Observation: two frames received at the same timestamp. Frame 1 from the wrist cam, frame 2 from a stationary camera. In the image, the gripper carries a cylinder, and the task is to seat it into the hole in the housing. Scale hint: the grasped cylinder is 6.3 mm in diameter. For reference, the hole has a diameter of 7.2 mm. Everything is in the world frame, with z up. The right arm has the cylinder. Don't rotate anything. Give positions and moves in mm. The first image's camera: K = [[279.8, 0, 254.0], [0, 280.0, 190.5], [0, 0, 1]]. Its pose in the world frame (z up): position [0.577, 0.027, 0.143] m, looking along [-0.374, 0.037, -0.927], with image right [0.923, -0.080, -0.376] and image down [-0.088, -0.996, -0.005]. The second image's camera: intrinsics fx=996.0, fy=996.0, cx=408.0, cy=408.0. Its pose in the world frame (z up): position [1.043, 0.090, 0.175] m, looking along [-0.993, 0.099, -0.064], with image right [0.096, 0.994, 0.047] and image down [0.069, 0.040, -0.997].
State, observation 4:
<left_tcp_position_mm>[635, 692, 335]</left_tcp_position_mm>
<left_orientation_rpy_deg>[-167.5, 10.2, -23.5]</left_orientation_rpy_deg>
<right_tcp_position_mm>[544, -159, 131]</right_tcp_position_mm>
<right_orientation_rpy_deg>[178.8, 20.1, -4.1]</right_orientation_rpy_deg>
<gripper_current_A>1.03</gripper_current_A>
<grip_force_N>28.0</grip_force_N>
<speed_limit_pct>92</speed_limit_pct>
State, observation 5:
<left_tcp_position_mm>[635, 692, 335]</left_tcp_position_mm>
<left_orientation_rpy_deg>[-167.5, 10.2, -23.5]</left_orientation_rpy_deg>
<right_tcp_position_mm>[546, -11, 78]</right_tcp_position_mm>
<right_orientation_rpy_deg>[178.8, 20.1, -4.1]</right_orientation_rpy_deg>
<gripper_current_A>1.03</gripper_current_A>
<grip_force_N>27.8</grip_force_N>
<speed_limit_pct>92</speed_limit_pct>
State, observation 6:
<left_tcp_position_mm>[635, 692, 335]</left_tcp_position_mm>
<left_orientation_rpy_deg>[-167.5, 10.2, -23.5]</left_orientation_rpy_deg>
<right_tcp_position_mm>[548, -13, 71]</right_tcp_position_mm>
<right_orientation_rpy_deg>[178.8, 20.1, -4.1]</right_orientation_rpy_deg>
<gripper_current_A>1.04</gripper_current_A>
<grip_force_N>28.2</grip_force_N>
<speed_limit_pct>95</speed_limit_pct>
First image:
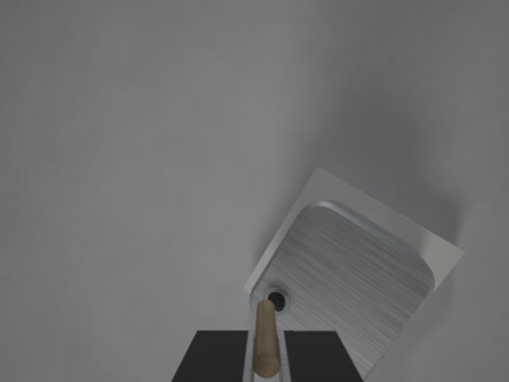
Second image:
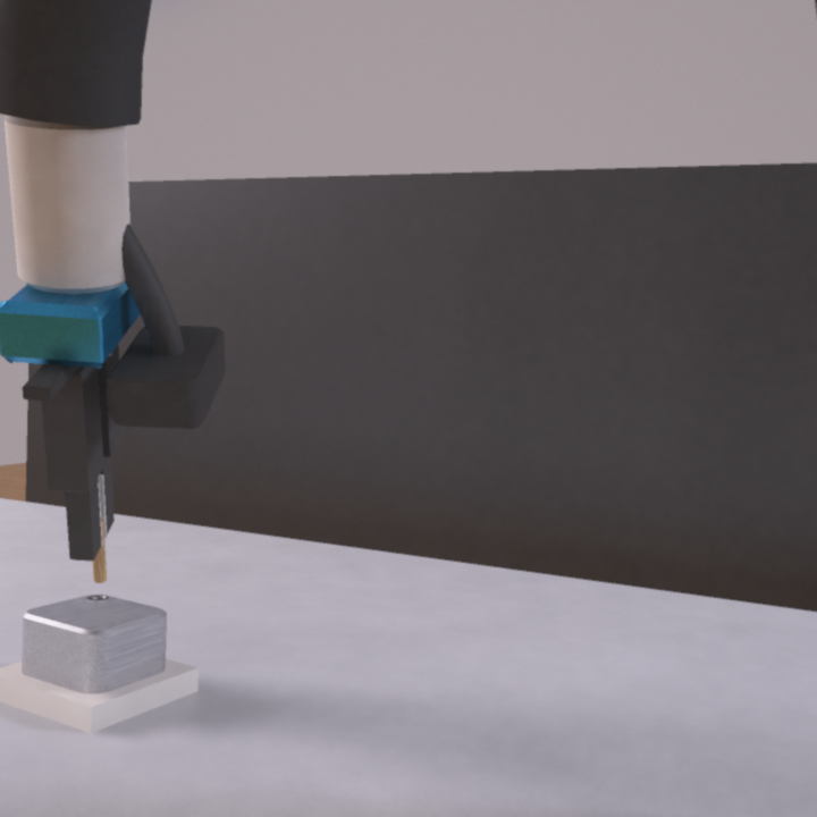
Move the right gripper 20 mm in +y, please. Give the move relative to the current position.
[0, 20, 0]

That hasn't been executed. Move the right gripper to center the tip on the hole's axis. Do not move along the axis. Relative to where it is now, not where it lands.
[1, -1, 0]
